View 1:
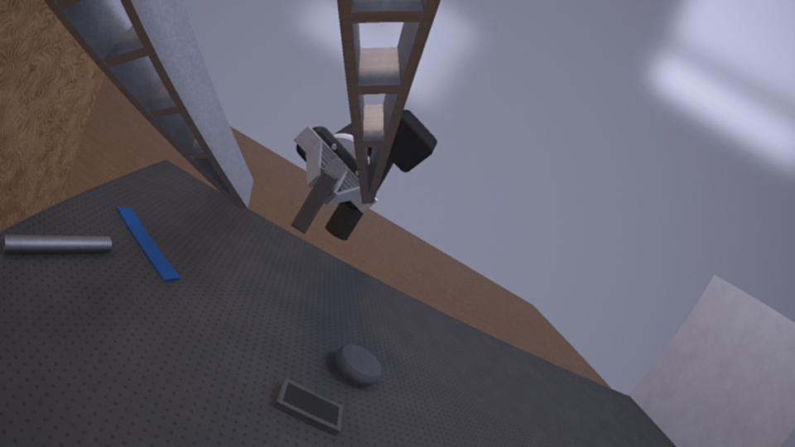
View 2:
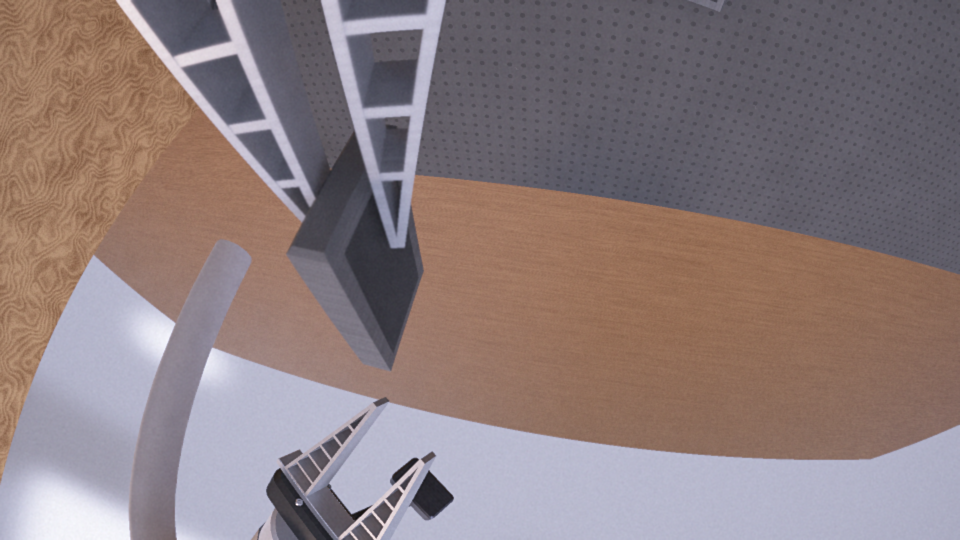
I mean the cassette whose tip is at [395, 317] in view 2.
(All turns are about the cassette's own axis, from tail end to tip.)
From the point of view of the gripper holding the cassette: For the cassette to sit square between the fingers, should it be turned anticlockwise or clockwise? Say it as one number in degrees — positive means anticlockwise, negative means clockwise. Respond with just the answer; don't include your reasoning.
15
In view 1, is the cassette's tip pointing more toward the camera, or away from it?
Toward
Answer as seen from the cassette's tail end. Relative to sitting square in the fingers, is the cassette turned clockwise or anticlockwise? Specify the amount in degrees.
15° clockwise
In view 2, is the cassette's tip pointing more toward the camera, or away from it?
Away
